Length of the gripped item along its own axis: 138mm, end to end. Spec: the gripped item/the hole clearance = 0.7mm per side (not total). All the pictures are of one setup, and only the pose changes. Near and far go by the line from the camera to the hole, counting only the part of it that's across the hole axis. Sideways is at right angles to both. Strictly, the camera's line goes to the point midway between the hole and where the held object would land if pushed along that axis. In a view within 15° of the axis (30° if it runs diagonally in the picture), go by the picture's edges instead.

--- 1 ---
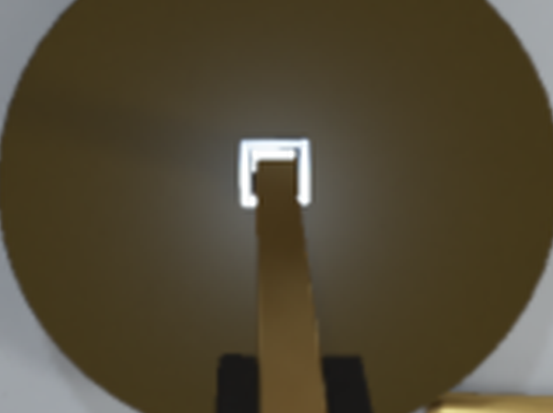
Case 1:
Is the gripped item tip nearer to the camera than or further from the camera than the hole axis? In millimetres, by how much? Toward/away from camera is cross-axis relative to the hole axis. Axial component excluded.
0.0 mm
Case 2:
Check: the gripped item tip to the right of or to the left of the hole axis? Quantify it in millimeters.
0.0 mm
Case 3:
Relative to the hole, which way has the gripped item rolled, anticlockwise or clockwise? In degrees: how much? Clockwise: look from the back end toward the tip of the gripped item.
0°
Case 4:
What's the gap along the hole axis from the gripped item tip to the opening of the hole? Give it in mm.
Can't tell exactly from this far: about 0 to 23 mm. A closer look would settle it.

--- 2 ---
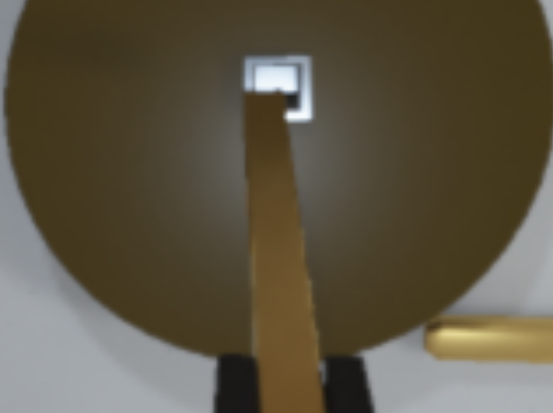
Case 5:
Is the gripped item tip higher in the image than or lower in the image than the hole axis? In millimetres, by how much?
0.5 mm lower
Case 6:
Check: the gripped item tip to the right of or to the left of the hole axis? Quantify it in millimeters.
3.8 mm left
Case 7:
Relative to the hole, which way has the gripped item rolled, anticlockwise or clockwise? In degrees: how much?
0°
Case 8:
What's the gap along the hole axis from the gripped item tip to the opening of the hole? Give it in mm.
Can't tell exactly when looking along the axis: about 9 to 38 mm. A look from the side would settle it.

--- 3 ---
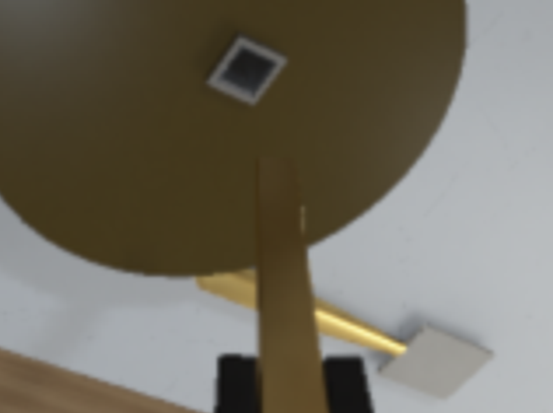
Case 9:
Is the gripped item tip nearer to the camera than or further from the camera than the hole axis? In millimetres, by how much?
3.1 mm further
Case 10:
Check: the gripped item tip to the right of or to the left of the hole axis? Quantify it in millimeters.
4.4 mm left
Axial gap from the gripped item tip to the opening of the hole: 43.3 mm

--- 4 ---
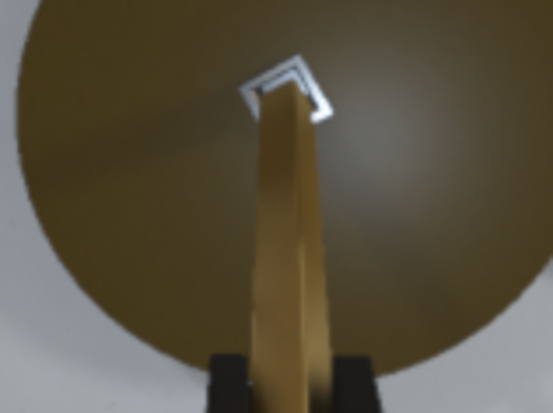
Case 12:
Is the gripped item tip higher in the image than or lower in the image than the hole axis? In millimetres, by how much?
0.2 mm higher
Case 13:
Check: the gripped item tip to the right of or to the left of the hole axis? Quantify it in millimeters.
0.3 mm right
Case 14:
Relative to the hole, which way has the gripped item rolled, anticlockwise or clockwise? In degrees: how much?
1° anticlockwise
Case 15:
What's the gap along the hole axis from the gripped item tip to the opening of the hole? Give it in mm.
Can't tell exactly when looking along the axis: about 0 to 22 mm. A look from the side would settle it.

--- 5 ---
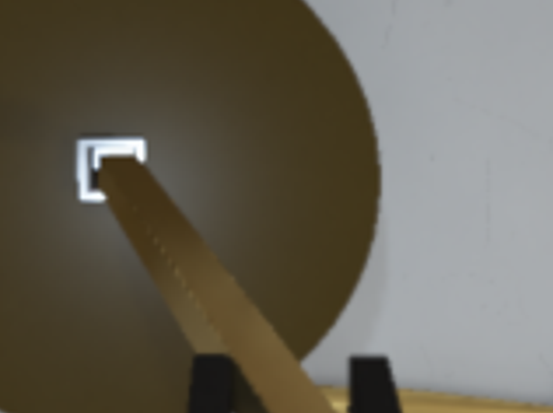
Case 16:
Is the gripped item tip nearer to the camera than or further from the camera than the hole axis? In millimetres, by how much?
3.9 mm nearer
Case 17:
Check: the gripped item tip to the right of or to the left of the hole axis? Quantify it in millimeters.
1.5 mm right
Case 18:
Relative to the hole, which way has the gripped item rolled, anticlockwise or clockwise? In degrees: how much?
0°
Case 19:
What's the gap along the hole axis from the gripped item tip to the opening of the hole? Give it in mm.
Can't tell exactly from this far: about 3 to 32 mm. A closer look would settle it.

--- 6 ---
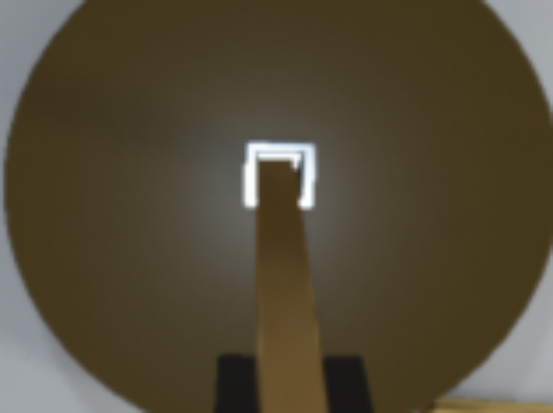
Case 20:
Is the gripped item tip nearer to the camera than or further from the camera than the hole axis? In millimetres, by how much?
1.9 mm nearer
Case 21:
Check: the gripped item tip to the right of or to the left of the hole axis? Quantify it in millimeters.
1.2 mm left
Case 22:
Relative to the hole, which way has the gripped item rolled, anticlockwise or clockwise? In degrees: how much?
1° clockwise
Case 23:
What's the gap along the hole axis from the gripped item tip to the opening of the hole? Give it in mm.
Can't tell exactly from this far: about 0 to 26 mm. A closer look would settle it.

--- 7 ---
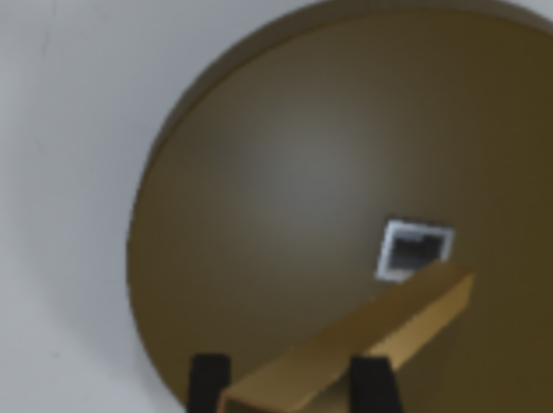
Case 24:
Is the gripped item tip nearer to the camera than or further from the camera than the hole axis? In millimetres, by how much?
3.2 mm further
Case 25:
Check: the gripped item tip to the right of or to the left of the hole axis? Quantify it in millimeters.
6.5 mm right
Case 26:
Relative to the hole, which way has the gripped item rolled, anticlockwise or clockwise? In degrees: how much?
0°
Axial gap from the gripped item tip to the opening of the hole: 13.0 mm

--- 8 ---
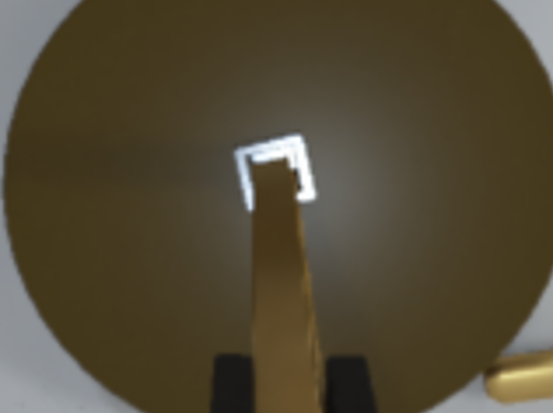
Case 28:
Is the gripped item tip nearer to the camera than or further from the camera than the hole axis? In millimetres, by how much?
0.1 mm nearer
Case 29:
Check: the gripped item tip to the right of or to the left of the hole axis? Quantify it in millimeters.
0.0 mm
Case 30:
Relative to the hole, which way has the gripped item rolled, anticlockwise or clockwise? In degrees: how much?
0°
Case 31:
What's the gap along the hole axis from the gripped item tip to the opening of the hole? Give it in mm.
Can't tell exactly from this far: about 0 to 22 mm. A closer look would settle it.
